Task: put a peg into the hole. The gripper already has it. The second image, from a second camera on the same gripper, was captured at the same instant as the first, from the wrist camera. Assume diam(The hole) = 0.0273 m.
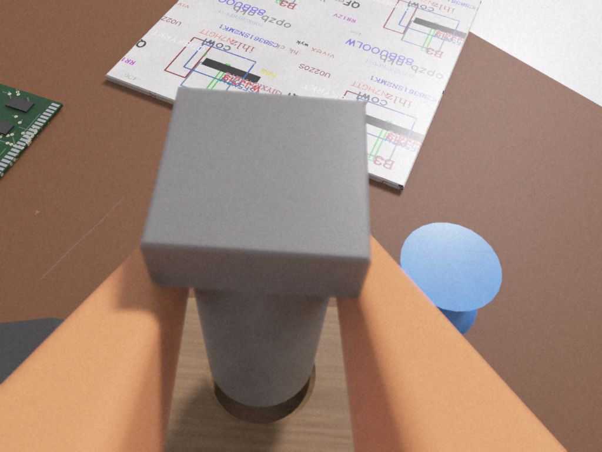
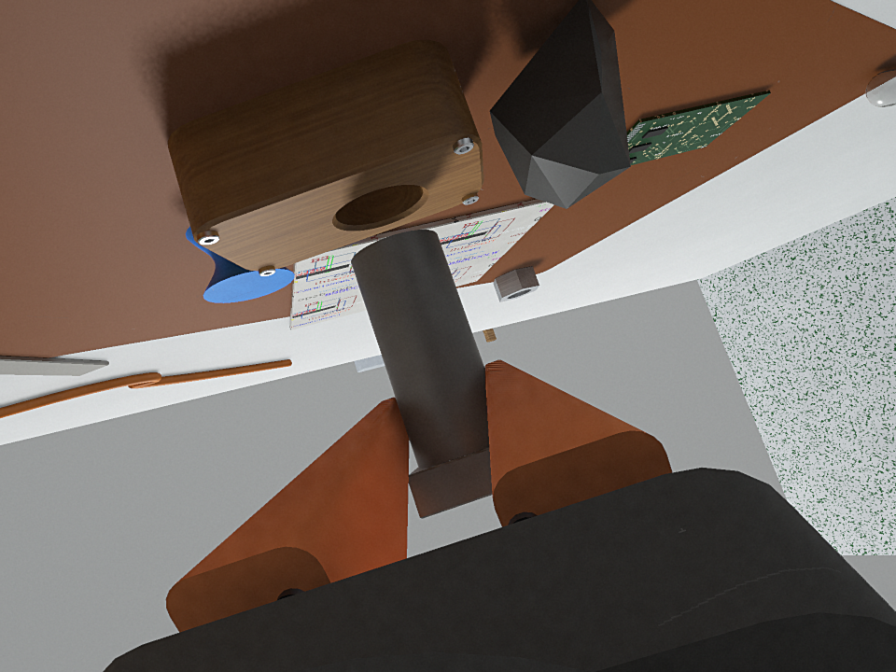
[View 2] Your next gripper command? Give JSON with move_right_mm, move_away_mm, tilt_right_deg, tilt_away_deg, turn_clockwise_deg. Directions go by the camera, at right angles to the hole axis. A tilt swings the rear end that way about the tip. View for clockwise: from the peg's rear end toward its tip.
{"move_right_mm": 0.0, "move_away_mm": -0.1, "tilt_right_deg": 0, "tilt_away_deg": 0, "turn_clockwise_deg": 0}
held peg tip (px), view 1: (261, 353)
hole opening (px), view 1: (261, 371)
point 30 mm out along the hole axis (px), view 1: (262, 326)
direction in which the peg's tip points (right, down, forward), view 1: [-0.06, 0.56, 0.83]
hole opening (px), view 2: (381, 209)
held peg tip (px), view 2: (394, 249)
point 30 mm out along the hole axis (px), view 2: (412, 302)
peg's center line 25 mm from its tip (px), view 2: (421, 328)
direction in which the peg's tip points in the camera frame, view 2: [-0.33, -0.93, 0.14]
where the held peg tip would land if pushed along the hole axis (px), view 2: (381, 209)
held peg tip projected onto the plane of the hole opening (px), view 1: (261, 371)

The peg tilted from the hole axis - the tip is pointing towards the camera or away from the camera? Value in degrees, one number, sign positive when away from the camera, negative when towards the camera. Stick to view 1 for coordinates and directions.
0

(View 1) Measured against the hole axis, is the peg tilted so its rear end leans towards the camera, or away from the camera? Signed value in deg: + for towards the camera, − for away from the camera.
0
